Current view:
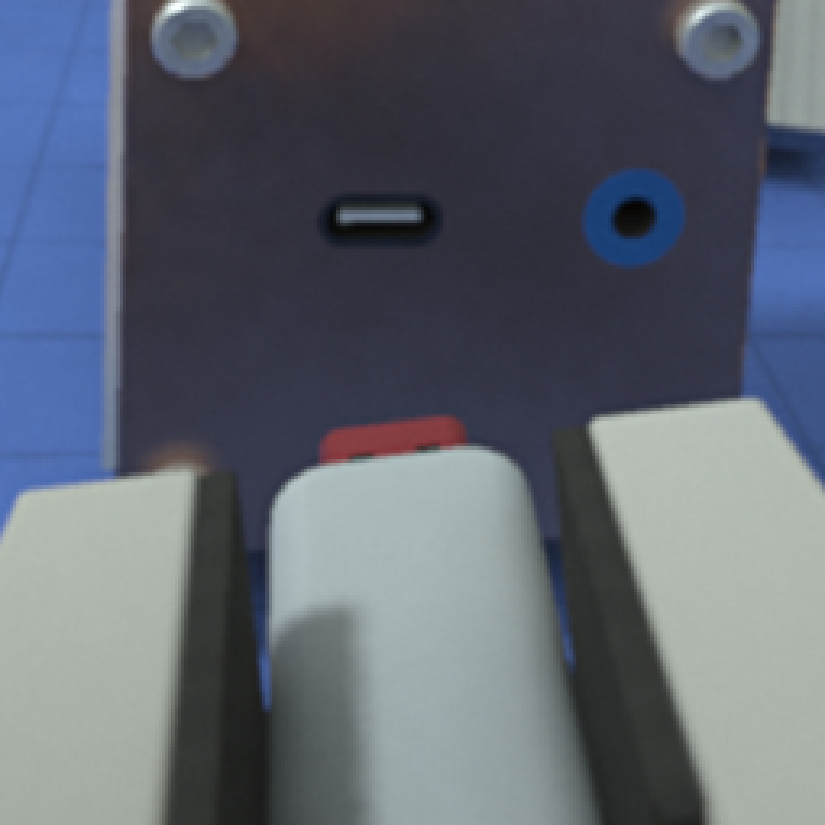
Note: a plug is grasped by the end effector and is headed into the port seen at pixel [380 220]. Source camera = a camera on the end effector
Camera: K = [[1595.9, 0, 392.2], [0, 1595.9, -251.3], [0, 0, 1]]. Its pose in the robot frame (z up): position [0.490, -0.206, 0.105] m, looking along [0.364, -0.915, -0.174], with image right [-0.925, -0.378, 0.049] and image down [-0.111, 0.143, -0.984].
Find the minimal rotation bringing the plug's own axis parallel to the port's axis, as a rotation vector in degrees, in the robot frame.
[0, 0, 3]

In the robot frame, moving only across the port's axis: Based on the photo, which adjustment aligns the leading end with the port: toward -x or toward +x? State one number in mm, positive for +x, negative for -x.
-4

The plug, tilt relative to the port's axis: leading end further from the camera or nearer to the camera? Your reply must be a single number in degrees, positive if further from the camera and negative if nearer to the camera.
+1

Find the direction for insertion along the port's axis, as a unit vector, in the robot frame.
[0.49, -0.87, 0.00]

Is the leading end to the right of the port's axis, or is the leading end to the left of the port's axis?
Left

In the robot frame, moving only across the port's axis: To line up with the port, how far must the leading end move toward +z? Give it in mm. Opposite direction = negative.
-7

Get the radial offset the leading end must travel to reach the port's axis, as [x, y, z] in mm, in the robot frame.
[-3.7, -2.0, -6.8]

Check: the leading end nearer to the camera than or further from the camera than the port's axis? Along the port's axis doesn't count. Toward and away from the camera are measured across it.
Nearer

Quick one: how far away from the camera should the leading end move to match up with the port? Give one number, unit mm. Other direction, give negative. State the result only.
+8

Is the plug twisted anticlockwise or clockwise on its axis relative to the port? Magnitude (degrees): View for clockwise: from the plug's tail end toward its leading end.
Anticlockwise, 8°

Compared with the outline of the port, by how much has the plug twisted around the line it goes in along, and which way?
Anticlockwise, 8°.

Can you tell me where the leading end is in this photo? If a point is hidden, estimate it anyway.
(393, 440)

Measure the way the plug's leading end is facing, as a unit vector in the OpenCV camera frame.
[-0.06, -0.17, 0.98]

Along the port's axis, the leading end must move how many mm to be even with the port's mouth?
40 mm

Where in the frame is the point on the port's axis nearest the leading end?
(459, 545)

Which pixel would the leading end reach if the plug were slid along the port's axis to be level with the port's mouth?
(333, 143)
